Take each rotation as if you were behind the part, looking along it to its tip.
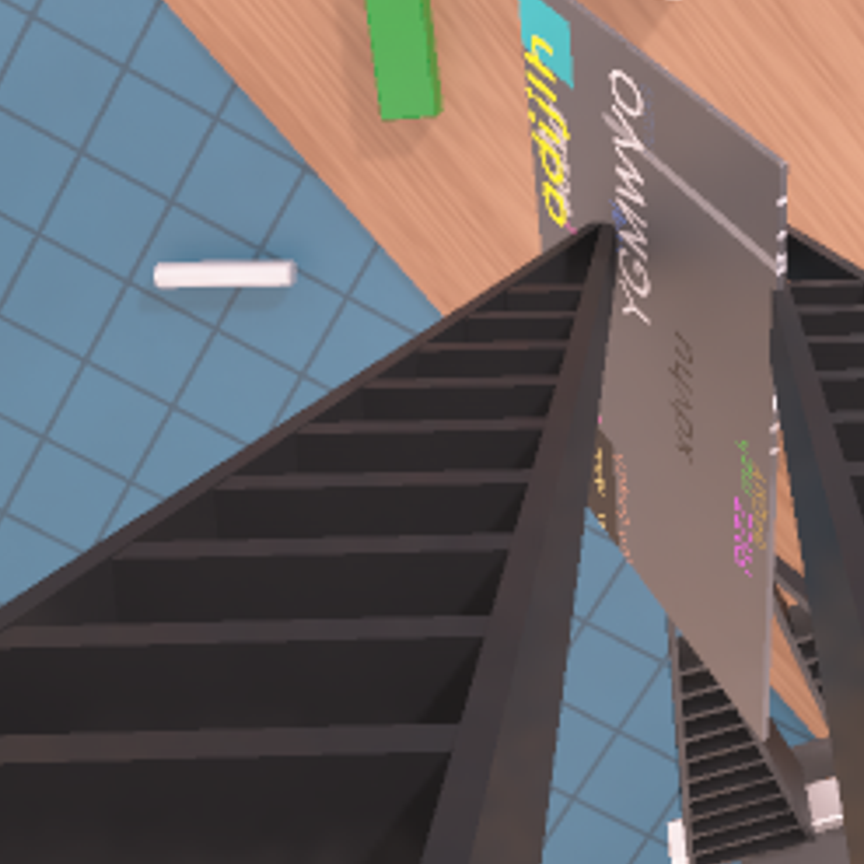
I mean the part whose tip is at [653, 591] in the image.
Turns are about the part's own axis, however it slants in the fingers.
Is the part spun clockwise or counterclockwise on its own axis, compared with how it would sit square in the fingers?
counterclockwise
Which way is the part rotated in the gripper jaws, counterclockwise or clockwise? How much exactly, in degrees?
counterclockwise, 32 deg
